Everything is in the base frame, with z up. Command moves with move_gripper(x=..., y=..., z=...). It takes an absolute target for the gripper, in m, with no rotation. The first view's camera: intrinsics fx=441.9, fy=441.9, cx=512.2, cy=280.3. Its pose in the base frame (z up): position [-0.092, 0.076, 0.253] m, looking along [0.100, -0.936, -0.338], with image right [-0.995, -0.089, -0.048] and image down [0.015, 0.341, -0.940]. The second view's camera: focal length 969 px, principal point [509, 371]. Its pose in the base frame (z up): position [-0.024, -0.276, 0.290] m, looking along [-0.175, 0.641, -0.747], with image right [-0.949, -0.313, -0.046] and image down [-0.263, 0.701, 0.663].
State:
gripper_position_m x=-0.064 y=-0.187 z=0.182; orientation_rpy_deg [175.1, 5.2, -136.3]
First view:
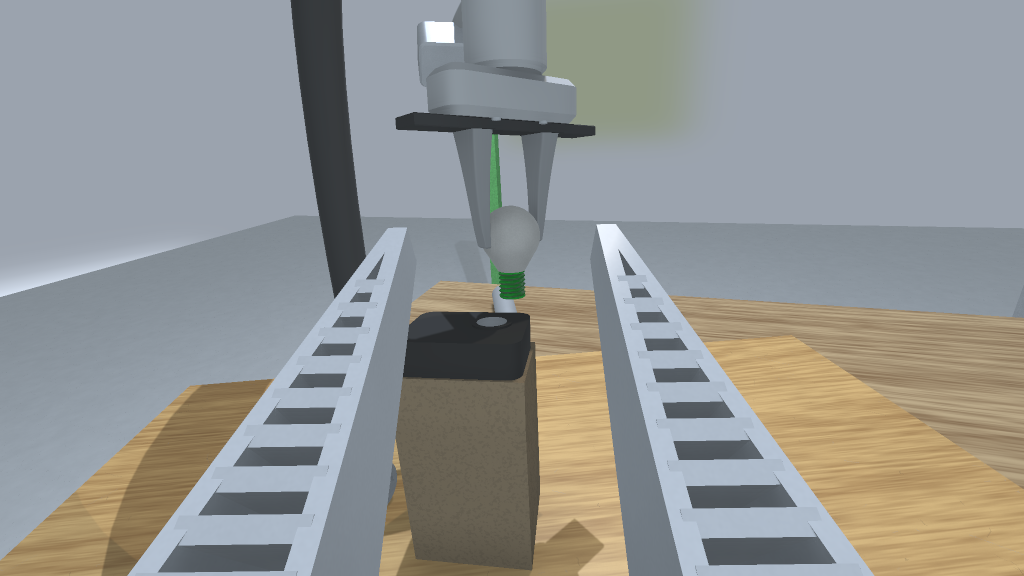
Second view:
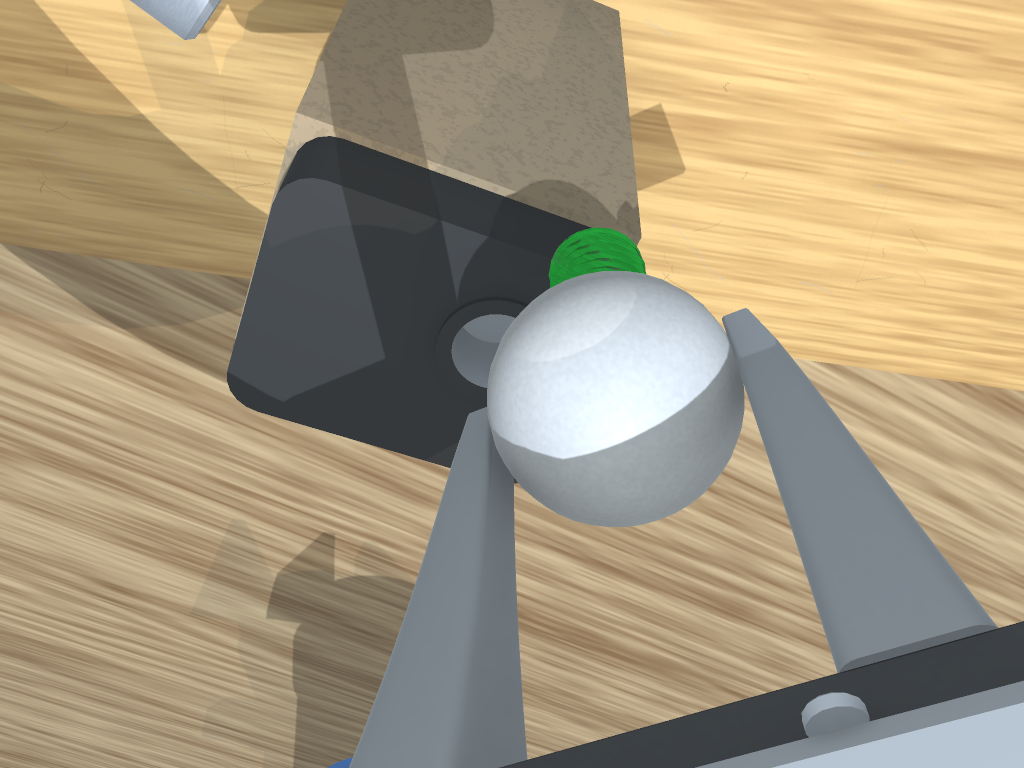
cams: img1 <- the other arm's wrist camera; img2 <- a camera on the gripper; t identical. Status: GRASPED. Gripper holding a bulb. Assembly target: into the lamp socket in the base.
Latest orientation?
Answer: [175.1, 5.2, -136.3]
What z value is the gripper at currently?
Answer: 0.182
